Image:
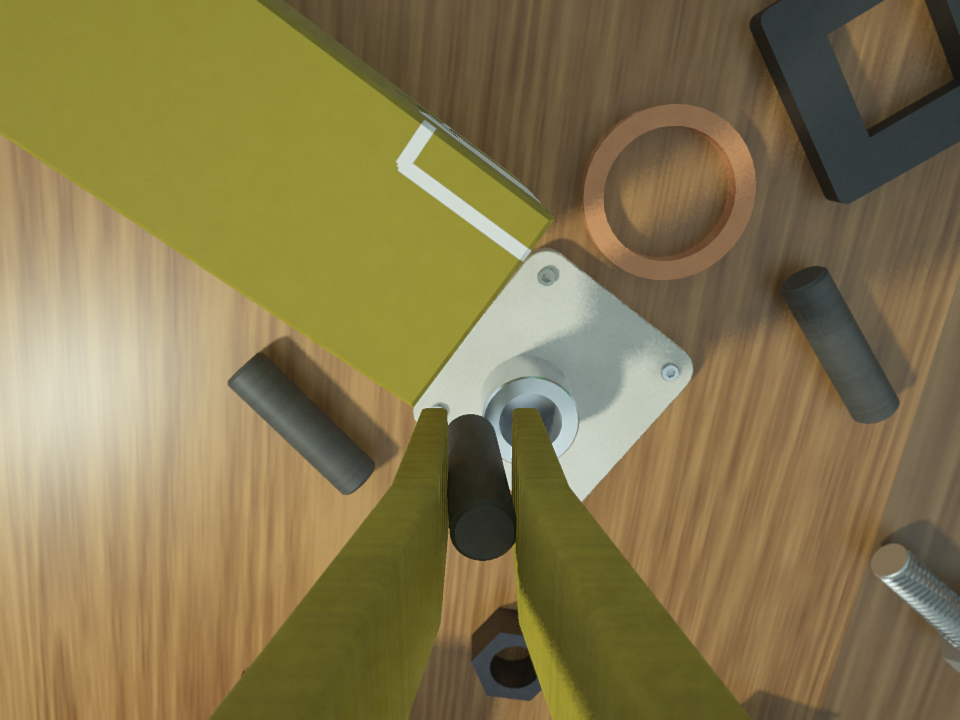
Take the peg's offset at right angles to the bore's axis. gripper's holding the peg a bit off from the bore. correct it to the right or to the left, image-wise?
to the right
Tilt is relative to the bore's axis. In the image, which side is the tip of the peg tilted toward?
Left
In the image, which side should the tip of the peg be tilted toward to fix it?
Right
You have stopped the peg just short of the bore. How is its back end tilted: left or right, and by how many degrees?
Right, 4°
